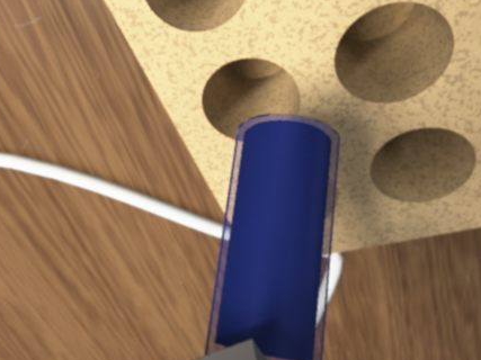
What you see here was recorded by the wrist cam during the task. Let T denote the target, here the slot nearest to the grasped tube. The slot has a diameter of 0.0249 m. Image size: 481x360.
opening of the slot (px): (250, 102)
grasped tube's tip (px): (287, 131)
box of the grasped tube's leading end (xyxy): [242, 113, 334, 147]
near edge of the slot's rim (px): (250, 57)
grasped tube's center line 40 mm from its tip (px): (265, 323)
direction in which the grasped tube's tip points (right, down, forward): [0.18, -0.94, 0.28]
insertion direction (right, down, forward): [0.18, -0.61, 0.77]
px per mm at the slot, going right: 4.0
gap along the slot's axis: 18.6 mm
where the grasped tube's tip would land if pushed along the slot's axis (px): (286, 89)
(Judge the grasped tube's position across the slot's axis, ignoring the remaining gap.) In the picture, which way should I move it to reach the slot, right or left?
left
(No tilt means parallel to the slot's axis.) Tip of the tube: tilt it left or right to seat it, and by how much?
Left by 5°
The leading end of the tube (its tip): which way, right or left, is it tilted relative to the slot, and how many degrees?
Right, 5°
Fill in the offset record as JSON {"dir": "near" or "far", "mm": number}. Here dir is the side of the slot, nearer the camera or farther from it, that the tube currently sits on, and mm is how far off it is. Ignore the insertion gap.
{"dir": "near", "mm": 3.7}
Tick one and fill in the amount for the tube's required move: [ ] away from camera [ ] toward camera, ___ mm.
Away from camera, 3.7 mm
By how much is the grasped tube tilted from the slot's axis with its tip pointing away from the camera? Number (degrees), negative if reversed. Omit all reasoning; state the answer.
-34
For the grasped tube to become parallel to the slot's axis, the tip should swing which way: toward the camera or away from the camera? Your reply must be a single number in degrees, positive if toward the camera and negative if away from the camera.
-34
